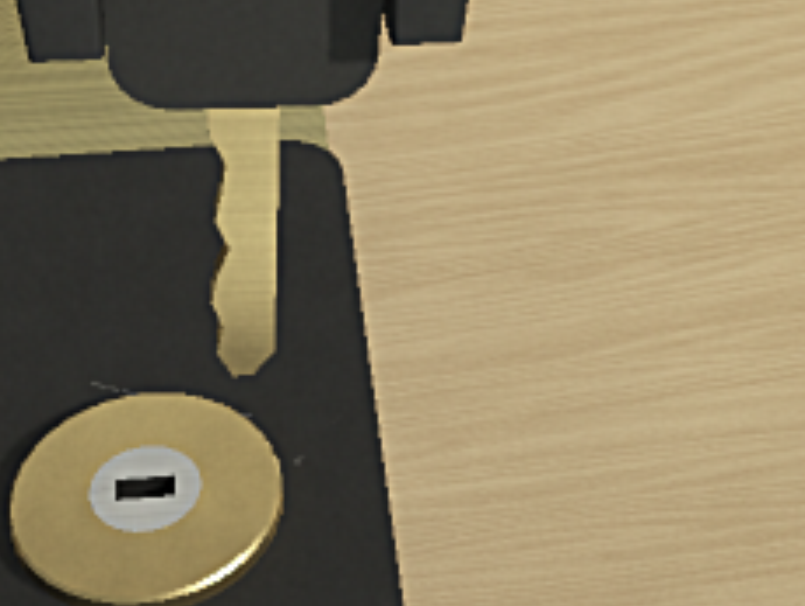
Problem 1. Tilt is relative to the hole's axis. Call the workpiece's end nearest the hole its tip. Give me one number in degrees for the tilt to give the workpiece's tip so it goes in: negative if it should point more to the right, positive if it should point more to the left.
-3.7°
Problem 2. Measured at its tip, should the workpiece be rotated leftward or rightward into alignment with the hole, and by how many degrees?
Rightward, 3.7°
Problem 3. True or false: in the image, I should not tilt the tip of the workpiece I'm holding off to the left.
True
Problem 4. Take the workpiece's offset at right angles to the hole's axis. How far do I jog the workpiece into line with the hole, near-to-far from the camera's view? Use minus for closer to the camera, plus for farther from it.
+6.2 mm
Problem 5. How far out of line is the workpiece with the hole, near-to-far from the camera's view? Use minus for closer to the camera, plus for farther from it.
-6.2 mm
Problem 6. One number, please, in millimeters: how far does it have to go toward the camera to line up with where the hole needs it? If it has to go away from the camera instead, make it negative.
-6.2 mm
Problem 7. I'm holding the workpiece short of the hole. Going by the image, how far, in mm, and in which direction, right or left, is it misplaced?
11.3 mm, right
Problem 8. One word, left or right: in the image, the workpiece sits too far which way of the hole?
right
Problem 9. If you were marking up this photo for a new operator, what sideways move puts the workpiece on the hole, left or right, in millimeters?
Left, 11.3 mm
